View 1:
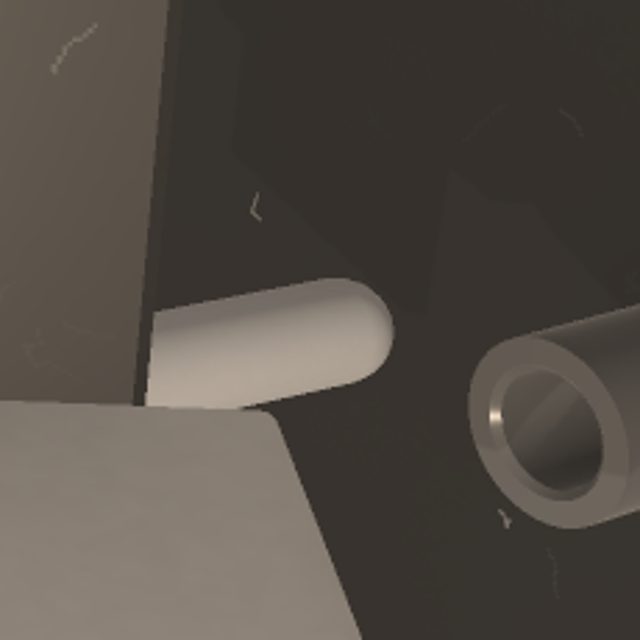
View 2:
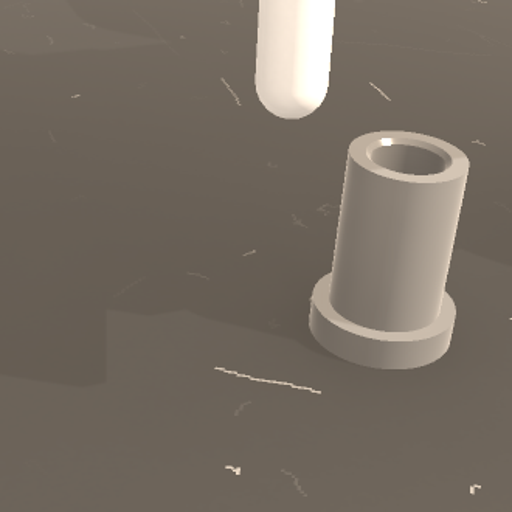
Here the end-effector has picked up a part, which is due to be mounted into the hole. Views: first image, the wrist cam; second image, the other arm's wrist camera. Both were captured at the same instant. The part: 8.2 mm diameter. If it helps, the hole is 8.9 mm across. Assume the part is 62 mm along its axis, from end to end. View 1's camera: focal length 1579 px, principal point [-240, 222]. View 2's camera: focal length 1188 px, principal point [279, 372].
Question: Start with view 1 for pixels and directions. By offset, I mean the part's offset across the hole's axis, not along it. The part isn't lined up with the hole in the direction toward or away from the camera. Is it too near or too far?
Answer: Too far
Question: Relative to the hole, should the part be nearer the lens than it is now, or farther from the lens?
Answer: Nearer
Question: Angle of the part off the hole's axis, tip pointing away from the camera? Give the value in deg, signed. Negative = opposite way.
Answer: -0.8
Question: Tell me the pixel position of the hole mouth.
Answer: [544, 432]
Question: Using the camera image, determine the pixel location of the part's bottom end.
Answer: [378, 322]
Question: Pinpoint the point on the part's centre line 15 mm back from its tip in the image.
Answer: [216, 356]
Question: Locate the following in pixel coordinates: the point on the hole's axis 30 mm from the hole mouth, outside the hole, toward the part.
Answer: [198, 534]
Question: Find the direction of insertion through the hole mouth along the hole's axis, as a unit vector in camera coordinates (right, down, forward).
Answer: [0.92, -0.18, 0.34]
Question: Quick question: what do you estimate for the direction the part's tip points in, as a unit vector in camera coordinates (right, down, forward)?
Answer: [0.94, -0.15, 0.32]
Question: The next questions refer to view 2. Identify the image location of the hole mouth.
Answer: [409, 155]
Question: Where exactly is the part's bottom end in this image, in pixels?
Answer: [289, 115]
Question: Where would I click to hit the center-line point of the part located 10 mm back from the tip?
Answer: [295, 29]
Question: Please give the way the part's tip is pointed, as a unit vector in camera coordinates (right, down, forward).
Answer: [-0.06, 0.83, 0.56]
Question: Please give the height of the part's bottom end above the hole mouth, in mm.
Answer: 3
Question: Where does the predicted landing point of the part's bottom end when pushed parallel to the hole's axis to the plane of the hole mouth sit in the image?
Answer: [286, 140]
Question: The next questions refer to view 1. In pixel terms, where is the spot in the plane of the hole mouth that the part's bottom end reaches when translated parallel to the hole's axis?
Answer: [409, 314]
